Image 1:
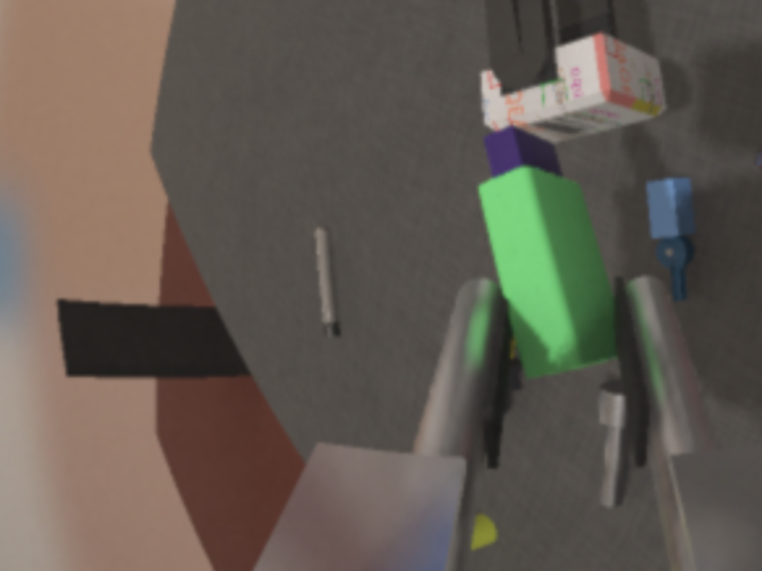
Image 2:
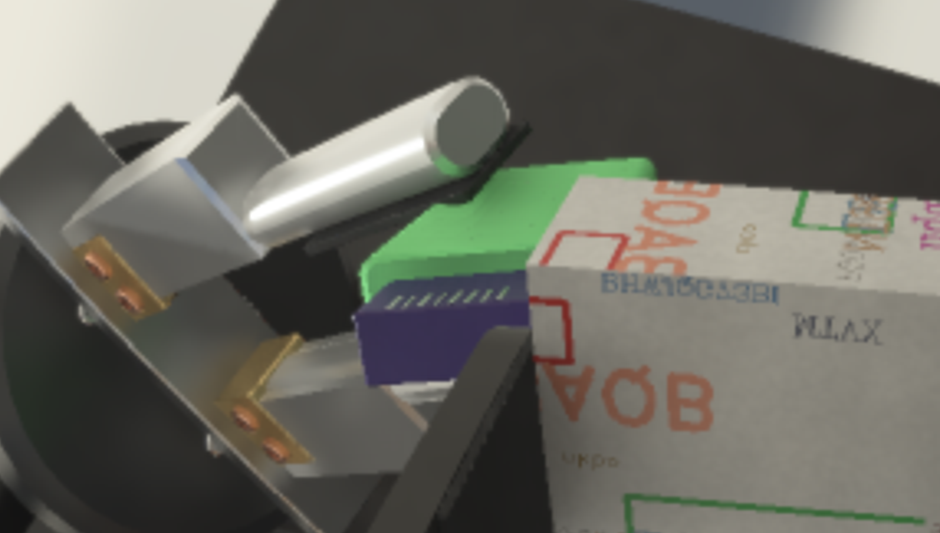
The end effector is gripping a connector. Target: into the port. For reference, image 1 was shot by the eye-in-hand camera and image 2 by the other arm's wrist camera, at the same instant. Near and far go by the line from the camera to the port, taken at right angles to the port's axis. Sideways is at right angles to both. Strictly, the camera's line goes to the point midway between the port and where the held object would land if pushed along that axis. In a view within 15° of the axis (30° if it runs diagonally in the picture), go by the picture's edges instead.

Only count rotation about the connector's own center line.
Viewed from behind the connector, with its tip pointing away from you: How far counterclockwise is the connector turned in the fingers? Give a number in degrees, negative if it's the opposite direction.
29
